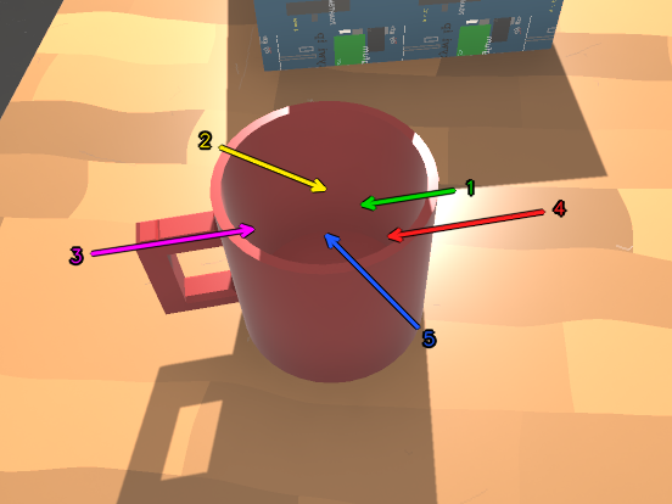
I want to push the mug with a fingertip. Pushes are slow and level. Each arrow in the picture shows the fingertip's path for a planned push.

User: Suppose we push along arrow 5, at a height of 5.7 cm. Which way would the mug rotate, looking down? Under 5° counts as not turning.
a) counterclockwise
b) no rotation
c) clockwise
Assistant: b
